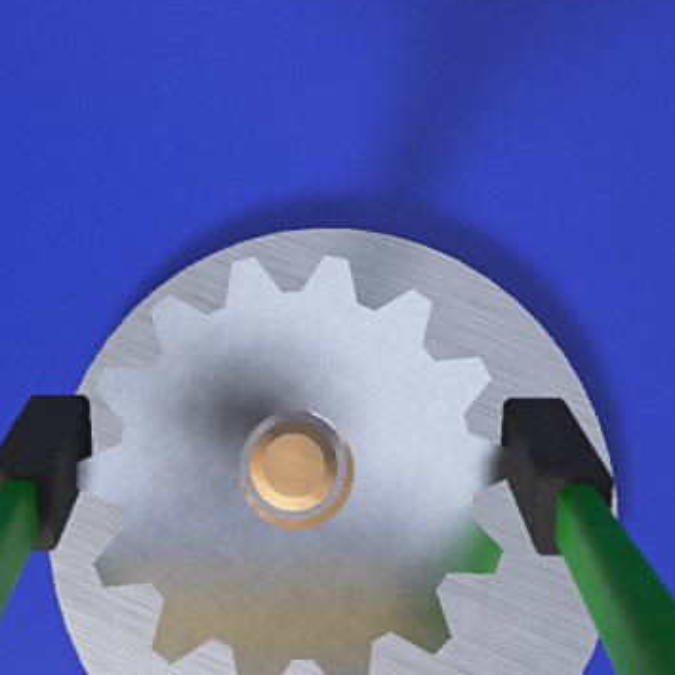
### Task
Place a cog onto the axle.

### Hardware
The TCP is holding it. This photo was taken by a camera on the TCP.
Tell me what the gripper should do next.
Tilt the cog's back end 3 degrees to the left and 2 degrees toward the top of the picture, pivoting on its leading end. Then push it straight on.
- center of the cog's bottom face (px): (293, 464)
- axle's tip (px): (293, 465)
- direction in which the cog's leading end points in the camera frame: [-0.03, 0.19, 0.98]
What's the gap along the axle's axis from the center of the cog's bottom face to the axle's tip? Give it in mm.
Unclear when looking along the axis: about 5 to 22 mm. A side view would settle it.
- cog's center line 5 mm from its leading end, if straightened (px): (293, 465)
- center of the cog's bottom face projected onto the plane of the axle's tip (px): (293, 462)
